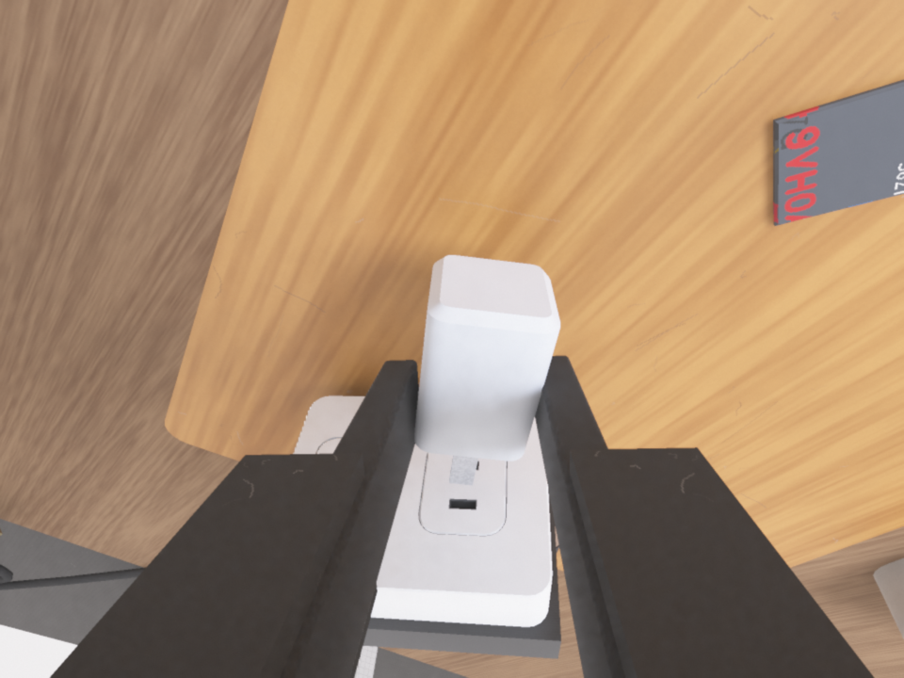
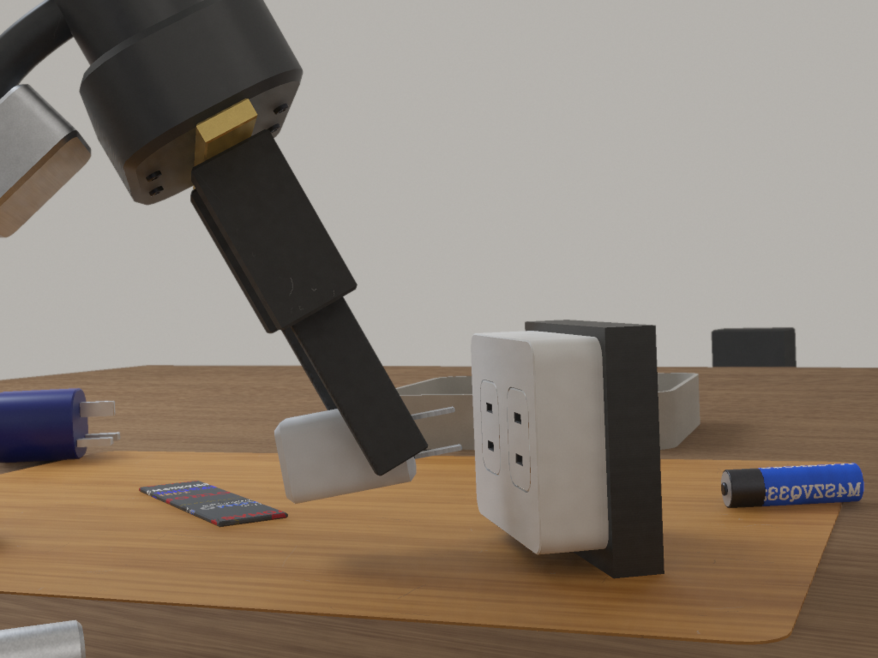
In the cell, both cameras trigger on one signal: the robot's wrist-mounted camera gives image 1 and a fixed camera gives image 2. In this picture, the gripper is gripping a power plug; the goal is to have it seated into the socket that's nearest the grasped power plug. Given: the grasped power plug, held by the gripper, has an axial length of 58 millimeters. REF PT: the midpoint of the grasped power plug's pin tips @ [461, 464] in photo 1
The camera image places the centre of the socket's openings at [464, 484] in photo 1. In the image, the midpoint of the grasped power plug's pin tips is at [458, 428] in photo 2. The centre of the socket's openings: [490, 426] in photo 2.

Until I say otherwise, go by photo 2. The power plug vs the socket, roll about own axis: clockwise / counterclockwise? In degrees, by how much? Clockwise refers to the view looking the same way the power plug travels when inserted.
3° counterclockwise
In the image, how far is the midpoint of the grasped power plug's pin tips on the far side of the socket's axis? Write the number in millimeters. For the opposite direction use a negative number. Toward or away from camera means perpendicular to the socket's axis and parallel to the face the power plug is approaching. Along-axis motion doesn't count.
-0.2
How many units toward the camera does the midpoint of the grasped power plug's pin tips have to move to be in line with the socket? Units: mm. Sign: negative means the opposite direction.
-0.2
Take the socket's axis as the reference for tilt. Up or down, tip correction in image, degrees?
Down 7°
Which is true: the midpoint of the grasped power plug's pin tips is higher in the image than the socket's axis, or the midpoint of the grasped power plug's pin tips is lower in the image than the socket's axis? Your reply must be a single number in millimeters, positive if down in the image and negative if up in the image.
-0.3
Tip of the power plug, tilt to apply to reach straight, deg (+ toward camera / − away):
-11°
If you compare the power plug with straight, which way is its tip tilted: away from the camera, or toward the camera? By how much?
Toward the camera, 11 degrees
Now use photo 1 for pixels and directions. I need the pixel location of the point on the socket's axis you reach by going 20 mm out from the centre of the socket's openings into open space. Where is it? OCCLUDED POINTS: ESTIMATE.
[459, 444]
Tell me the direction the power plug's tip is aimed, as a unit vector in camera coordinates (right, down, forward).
[-0.12, 0.81, 0.57]
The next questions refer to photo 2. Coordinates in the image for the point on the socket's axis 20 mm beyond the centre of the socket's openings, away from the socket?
[431, 430]
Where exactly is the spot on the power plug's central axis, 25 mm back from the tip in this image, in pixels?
[383, 442]
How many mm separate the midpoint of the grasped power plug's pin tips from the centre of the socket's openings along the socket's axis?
10.9 mm
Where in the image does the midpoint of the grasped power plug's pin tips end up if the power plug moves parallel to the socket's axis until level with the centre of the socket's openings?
[490, 425]
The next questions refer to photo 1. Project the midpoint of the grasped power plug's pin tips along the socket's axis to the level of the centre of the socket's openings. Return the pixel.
[463, 485]
